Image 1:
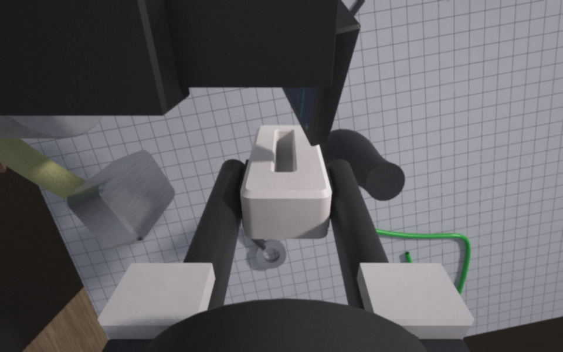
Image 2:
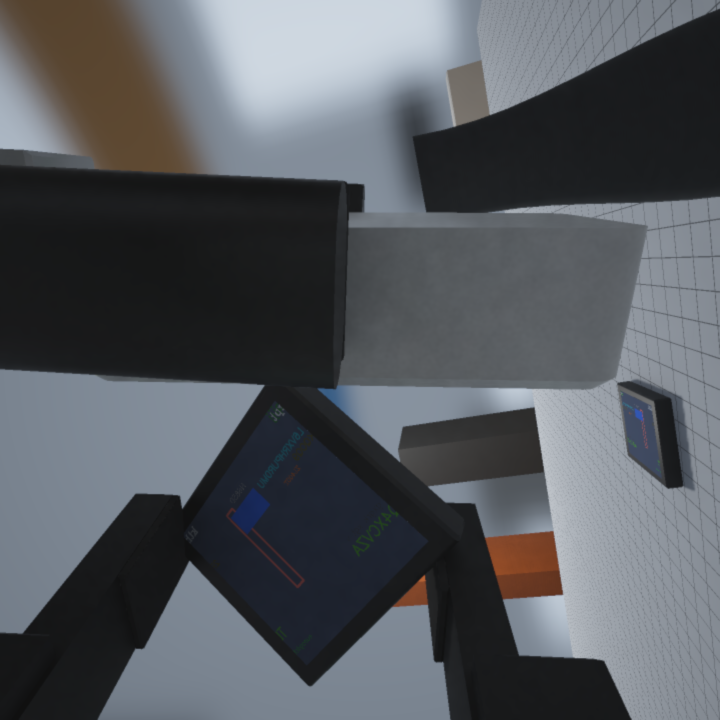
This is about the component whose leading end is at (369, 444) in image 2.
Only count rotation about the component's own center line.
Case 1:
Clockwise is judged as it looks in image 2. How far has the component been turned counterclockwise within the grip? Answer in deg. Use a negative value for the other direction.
-21.9
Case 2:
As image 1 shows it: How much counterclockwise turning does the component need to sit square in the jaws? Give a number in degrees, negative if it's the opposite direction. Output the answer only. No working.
-21.9
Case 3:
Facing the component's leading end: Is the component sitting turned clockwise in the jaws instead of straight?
Yes
